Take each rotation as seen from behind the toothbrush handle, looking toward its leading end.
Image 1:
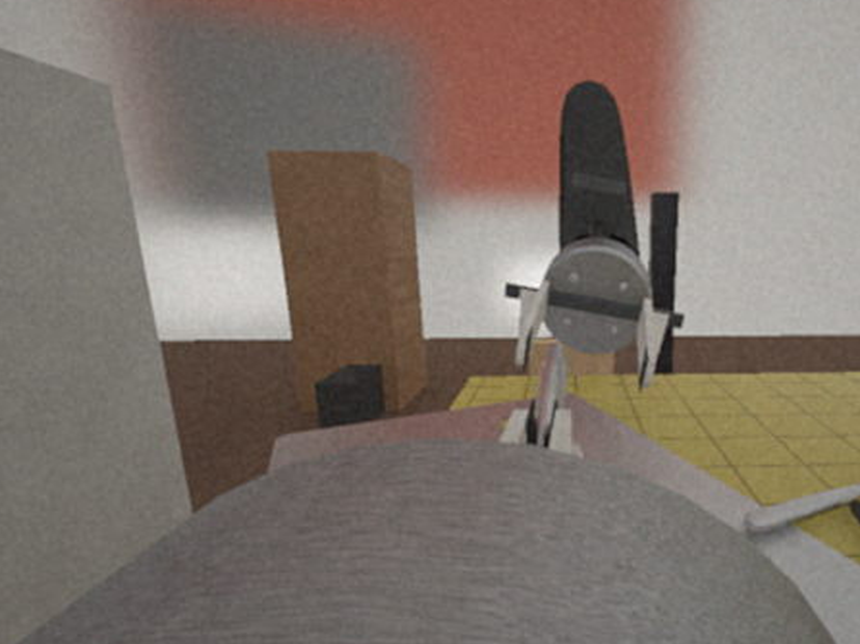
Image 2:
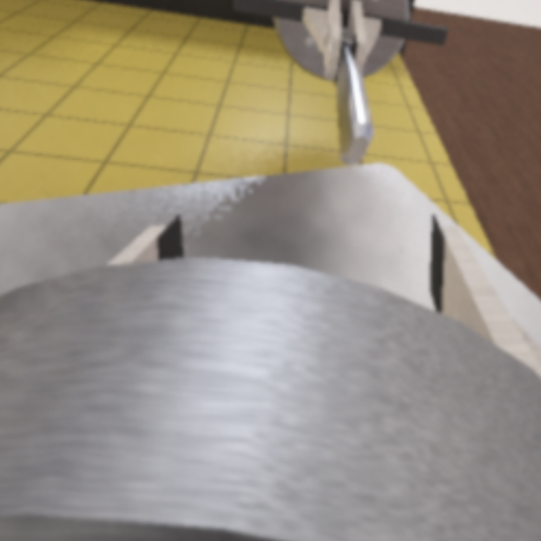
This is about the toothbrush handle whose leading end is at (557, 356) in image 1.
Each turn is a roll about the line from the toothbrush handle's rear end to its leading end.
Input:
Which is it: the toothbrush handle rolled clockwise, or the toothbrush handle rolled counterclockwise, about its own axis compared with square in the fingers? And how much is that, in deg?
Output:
13.6 degrees counterclockwise
